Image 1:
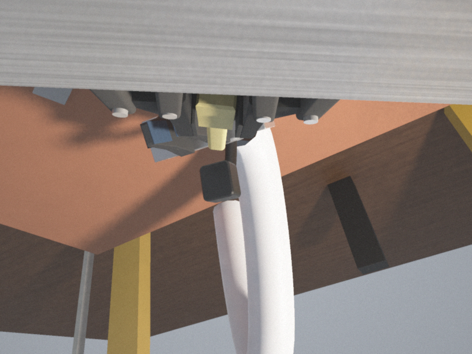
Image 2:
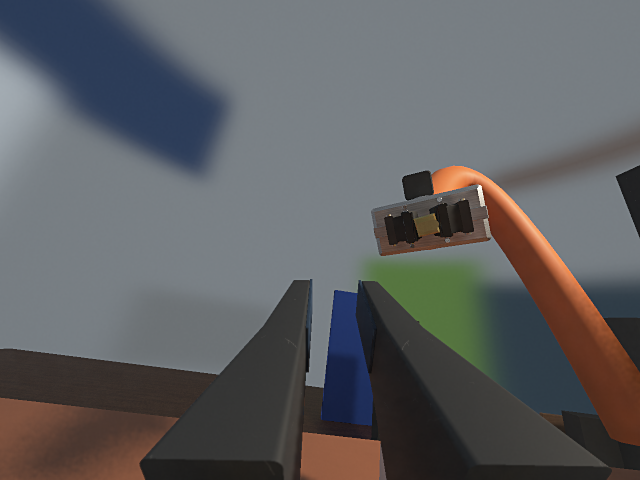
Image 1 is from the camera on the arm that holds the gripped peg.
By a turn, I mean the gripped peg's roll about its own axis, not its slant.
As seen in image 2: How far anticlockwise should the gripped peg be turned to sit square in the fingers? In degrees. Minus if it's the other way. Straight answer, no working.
-5
